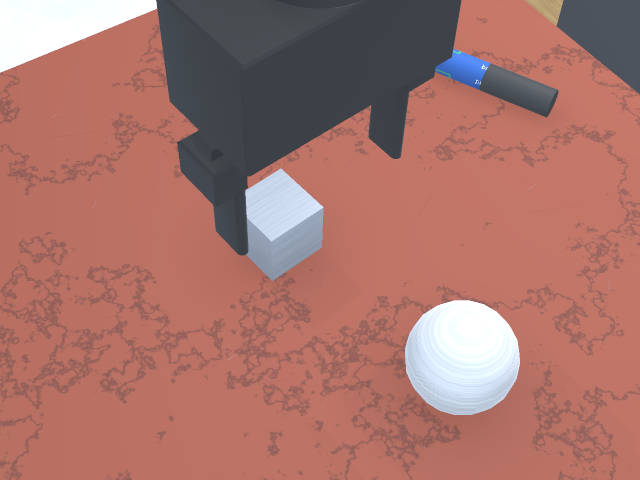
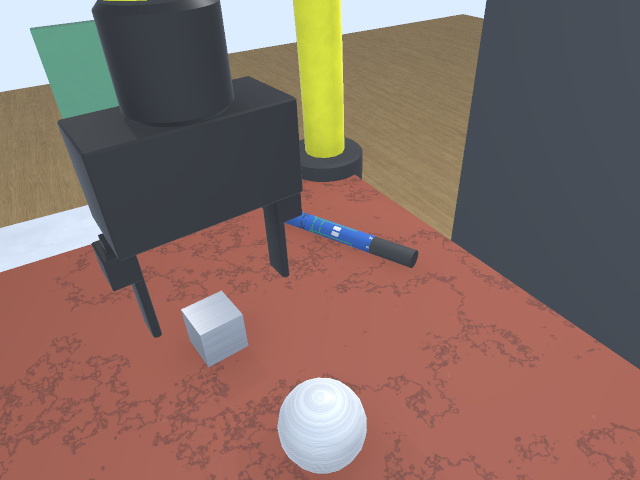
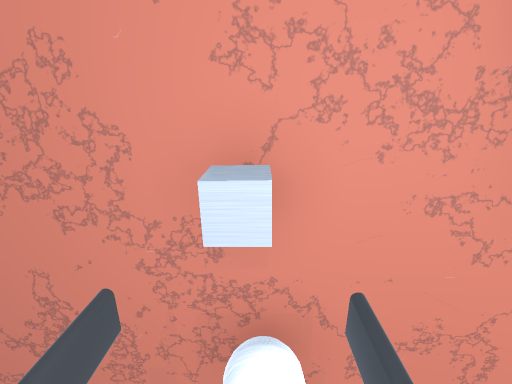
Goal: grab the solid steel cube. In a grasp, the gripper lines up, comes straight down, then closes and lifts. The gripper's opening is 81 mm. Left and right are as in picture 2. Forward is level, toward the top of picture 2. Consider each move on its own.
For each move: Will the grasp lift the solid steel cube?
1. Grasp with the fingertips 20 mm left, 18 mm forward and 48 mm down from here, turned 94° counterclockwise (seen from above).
Yes.
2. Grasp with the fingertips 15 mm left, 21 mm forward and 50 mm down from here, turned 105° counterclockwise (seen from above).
Yes.
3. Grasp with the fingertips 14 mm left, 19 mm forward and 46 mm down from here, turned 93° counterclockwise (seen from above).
Yes.
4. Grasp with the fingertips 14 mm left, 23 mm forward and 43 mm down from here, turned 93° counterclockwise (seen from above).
Yes.
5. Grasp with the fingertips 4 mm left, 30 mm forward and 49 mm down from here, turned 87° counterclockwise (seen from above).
Yes.
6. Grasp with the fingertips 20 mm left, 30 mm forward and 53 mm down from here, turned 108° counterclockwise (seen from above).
Yes.
